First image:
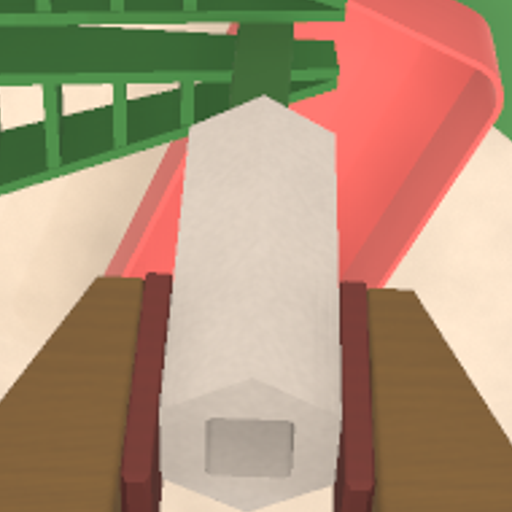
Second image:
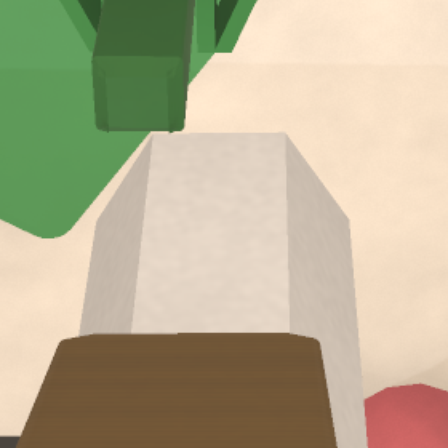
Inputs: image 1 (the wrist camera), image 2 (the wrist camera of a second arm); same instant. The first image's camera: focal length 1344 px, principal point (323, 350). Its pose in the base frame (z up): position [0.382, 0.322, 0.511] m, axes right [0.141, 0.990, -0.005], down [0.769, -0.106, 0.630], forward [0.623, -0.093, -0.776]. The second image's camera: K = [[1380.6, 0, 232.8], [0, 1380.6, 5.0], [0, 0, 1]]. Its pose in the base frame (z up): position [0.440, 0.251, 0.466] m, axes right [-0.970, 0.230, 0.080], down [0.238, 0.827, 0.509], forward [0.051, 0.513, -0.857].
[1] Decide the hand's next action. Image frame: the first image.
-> Move the grasped component 1 mm to the left and 6 mm away from the viewer. Then guide it straight on.
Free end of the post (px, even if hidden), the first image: (255, 144)
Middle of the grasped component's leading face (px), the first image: (261, 162)
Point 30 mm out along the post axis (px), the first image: (237, 342)
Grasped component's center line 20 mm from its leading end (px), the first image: (255, 303)
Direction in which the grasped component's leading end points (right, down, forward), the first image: [-0.01, -0.70, 0.71]
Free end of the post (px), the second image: (137, 102)
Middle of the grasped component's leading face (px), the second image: (222, 217)
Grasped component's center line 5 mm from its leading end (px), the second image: (220, 272)
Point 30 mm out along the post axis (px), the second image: (90, 437)
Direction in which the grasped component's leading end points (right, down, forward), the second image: [0.02, -0.53, 0.85]
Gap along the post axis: 11 mm
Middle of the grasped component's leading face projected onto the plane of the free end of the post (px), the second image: (226, 113)
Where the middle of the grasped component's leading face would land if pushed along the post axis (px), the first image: (267, 95)
